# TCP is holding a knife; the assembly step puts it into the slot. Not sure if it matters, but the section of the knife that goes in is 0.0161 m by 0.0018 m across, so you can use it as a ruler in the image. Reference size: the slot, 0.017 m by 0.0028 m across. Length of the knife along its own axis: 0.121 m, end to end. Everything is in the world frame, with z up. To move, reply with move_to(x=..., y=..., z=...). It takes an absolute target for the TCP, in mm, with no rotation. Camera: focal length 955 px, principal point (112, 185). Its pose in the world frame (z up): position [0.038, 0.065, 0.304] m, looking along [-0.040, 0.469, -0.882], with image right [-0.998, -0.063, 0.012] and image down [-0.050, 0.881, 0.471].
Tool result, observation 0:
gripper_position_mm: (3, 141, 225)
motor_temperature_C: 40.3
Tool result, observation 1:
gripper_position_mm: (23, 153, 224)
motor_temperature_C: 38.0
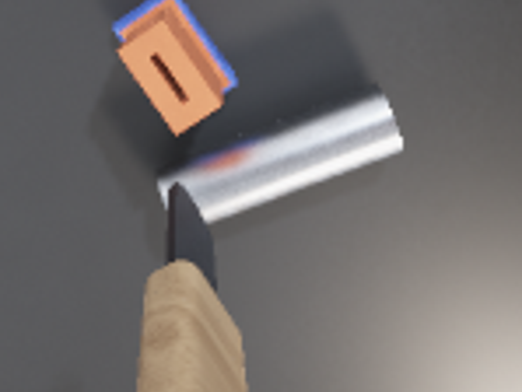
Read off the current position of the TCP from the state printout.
(23, 153, 224)
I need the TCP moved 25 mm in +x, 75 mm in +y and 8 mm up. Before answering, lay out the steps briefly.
Now at (23, 153, 224)
Move by (25, 75, 8)
x: 23 + 25 = 48
y: 153 + 75 = 228
z: 224 + 8 = 232
Answer: move_to(x=48, y=228, z=232)
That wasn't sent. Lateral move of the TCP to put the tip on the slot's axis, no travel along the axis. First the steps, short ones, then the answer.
Now at (23, 153, 224)
Move by (10, -12, -3)
x: 23 + 10 = 33
y: 153 - 12 = 141
z: 224 - 3 = 221
Answer: move_to(x=33, y=141, z=221)
